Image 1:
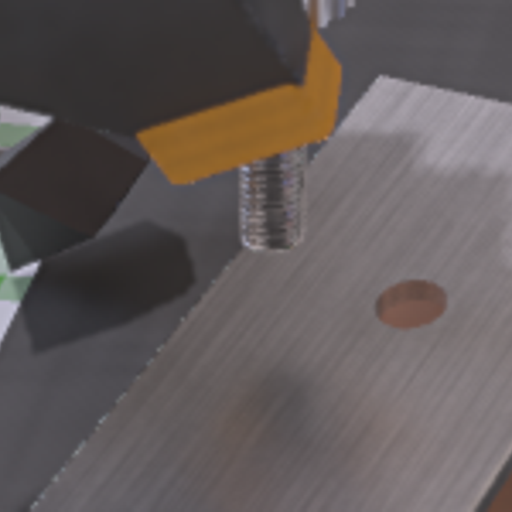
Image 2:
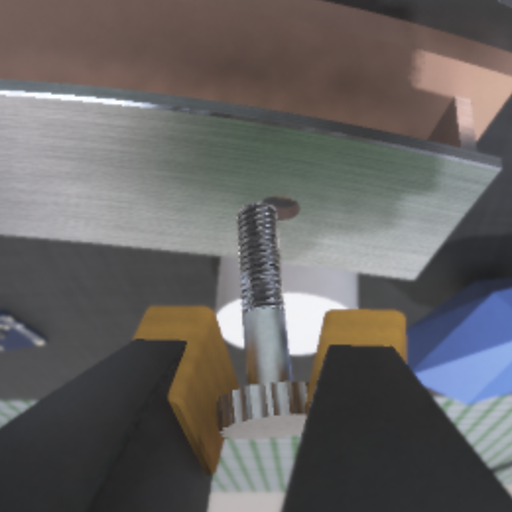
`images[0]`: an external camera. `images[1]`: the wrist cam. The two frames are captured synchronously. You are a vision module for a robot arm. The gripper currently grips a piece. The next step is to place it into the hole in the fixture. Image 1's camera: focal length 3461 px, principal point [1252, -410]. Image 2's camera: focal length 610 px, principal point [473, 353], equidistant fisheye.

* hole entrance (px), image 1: [411, 304]
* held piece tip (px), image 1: [272, 237]
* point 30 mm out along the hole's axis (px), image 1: [385, 59]
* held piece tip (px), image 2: [256, 212]
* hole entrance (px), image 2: [279, 208]
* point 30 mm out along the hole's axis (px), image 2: [271, 379]
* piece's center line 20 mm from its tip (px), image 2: [266, 345]
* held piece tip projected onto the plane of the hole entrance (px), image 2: [262, 161]
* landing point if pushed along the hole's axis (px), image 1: [282, 311]
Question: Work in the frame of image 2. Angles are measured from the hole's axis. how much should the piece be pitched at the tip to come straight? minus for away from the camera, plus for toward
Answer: -4°
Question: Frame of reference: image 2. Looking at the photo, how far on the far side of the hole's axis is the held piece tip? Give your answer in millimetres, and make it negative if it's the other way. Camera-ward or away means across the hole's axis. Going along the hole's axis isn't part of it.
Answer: -12
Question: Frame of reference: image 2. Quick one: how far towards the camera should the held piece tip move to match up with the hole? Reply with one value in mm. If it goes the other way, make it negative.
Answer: -12
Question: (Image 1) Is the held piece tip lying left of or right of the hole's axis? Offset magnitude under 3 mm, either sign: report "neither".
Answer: left
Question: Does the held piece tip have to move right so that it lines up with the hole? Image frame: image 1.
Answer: yes
